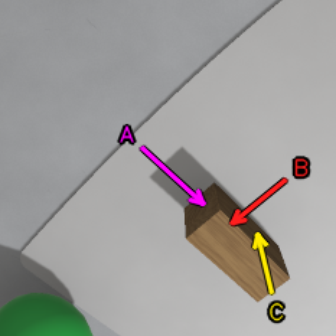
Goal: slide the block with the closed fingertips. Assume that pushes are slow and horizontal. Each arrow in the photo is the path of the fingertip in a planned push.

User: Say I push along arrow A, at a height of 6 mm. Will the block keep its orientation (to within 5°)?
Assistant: Yes
